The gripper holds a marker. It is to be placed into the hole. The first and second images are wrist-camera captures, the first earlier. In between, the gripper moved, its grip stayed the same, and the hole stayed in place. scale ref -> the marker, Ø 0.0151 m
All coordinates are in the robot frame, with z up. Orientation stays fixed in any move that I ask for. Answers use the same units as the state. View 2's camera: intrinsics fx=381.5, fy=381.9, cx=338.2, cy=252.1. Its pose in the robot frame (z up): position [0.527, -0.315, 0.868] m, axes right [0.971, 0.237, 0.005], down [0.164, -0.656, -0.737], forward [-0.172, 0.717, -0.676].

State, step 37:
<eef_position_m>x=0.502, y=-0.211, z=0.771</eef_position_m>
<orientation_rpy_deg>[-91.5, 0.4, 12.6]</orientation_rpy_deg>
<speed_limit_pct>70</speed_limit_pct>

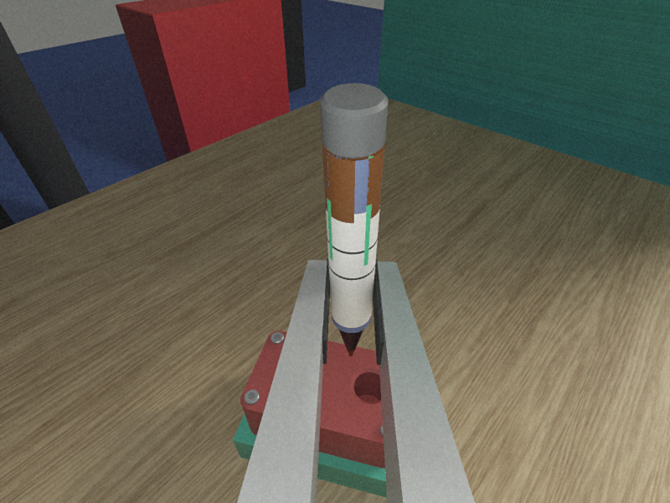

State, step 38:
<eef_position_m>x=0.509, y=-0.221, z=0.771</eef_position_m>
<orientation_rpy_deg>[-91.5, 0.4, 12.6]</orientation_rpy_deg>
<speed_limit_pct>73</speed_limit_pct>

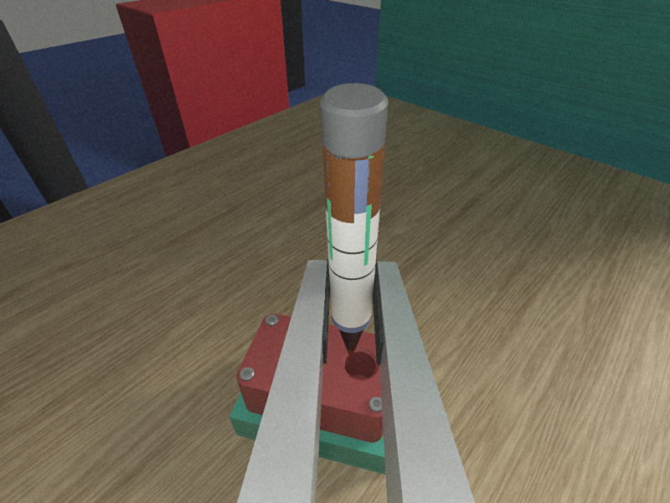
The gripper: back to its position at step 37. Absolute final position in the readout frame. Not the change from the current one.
x=0.502, y=-0.211, z=0.771

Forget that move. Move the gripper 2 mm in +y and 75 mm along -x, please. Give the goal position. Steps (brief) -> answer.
Now at x=0.509, y=-0.221, z=0.771
Move by x=-0.075, y=0.002, z=0.000
x: 0.509 - 0.075 = 0.434
y: -0.221 + 0.002 = -0.219
z: 0.771 + 0.000 = 0.771
So: x=0.434, y=-0.219, z=0.771

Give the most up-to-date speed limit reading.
73%
